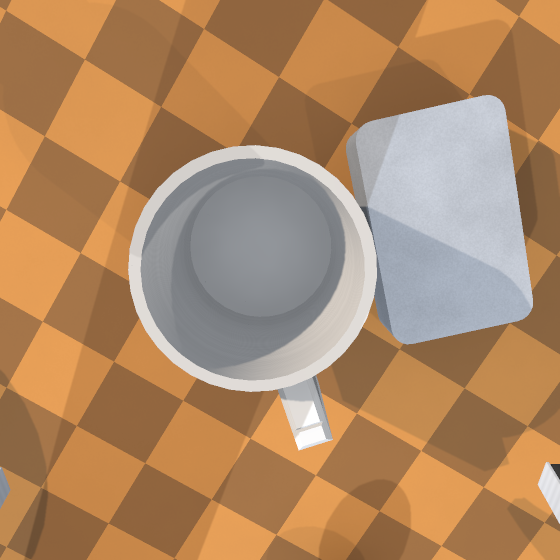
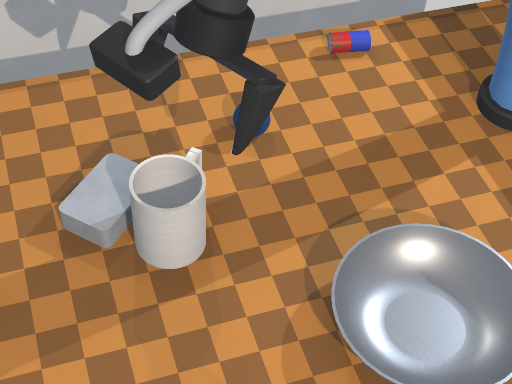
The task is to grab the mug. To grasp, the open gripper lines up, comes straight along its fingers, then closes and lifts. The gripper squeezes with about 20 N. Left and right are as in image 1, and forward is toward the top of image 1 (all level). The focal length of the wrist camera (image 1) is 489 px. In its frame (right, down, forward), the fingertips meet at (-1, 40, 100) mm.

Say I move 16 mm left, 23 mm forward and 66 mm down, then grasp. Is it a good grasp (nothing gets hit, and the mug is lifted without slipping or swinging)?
Yes.

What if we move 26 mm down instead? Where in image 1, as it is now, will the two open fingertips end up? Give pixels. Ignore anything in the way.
(61, 422) and (487, 419)

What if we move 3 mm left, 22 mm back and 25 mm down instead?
(55, 505) and (473, 501)

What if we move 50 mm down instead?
(96, 386) and (452, 384)
